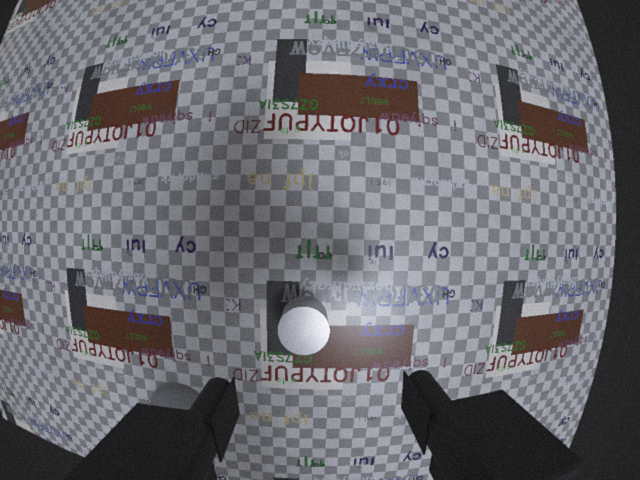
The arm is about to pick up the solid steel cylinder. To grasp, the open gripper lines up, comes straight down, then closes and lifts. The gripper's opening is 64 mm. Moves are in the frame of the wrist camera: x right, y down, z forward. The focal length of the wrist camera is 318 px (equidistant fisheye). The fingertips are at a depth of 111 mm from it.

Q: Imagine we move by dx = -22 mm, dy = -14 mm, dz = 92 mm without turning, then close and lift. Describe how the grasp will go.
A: It's held firmly, and lifts cleanly.

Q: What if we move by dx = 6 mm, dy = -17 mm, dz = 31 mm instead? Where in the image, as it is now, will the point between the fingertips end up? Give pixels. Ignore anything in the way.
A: [332, 331]

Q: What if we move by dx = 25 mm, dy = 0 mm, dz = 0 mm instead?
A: [384, 394]

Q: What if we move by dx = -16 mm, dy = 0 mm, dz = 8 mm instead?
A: [280, 386]

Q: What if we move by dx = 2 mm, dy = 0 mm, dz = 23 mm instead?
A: [323, 372]
